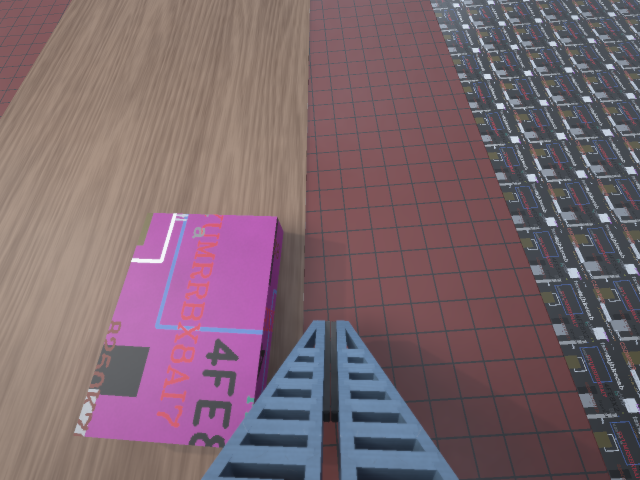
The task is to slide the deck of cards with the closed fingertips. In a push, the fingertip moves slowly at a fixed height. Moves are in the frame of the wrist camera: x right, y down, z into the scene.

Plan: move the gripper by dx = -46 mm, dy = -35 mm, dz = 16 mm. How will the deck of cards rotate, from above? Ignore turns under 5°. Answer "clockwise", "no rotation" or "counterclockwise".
counterclockwise

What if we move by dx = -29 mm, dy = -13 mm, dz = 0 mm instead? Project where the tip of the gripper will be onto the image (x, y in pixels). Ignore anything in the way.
(259, 293)
